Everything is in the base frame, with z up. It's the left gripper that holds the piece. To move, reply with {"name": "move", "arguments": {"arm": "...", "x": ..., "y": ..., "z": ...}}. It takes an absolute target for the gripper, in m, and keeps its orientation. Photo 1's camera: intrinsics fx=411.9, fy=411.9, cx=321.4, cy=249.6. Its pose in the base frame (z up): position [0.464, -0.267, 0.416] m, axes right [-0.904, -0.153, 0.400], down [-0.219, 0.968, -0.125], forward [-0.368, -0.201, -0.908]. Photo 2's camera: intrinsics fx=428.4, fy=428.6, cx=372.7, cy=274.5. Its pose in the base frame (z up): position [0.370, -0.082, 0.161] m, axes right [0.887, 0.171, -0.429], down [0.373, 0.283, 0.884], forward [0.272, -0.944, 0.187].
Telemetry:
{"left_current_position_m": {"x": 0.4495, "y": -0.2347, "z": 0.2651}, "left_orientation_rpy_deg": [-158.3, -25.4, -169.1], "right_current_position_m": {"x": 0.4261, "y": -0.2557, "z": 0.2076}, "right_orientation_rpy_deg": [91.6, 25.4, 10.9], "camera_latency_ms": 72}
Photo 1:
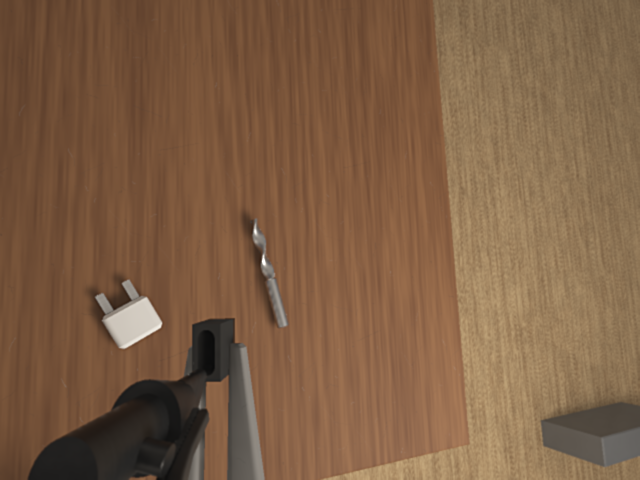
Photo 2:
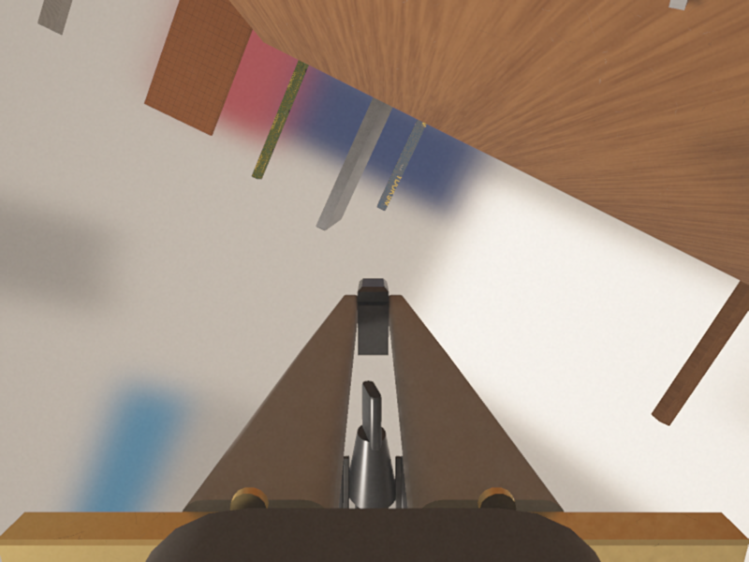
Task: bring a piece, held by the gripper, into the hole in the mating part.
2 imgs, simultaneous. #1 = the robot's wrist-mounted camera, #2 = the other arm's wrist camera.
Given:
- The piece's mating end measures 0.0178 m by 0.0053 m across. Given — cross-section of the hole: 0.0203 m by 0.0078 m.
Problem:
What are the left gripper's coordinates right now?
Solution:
{"x": 0.4495, "y": -0.2347, "z": 0.2651}
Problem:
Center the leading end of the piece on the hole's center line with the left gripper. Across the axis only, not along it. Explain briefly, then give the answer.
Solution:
Now at {"x": 0.4495, "y": -0.2347, "z": 0.2651}
Move by {"x": 0.0032, "y": -0.0118, "z": 0.0004}
x: 0.4495 + 0.0032 = 0.4527
y: -0.2347 - 0.0118 = -0.2465
z: 0.2651 + 0.0004 = 0.2655
=> {"name": "move", "arguments": {"arm": "left", "x": 0.4527, "y": -0.2465, "z": 0.2655}}
